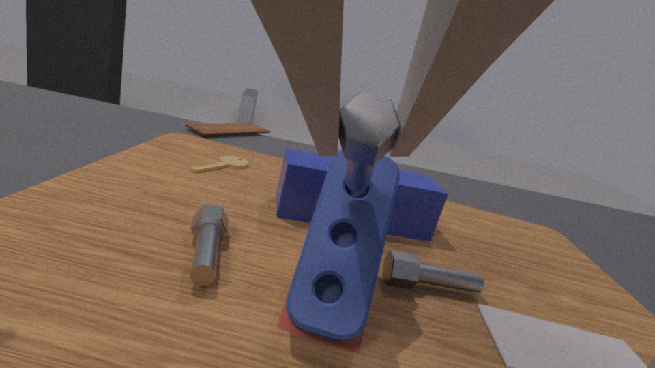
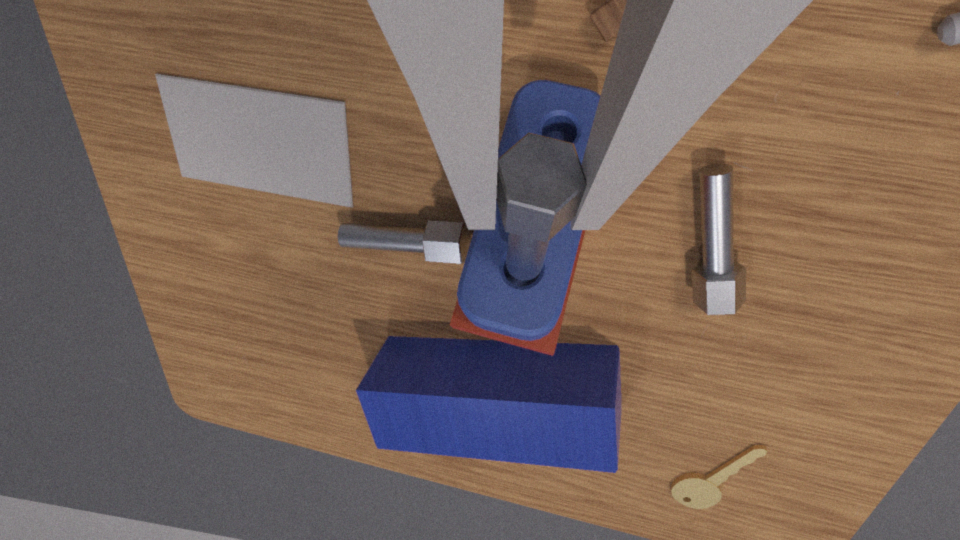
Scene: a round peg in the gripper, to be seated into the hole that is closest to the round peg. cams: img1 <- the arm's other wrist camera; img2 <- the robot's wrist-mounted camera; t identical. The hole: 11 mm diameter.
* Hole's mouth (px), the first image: [357, 185]
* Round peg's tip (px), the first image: [357, 180]
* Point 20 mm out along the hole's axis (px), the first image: [364, 163]
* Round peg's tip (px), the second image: [524, 263]
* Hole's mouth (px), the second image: [521, 267]
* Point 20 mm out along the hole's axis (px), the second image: [521, 250]
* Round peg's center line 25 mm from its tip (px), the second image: [530, 229]
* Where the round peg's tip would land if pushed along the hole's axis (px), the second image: [524, 267]
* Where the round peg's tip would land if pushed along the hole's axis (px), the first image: [356, 185]
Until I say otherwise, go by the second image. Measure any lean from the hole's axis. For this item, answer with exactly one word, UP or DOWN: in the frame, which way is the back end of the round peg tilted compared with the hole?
UP
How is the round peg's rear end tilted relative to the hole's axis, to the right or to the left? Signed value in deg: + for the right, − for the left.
4
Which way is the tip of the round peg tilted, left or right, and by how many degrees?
Left, 4 degrees
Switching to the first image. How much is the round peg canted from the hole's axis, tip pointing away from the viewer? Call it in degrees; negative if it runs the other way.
7
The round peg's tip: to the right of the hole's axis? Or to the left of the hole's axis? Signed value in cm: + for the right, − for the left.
-0.07
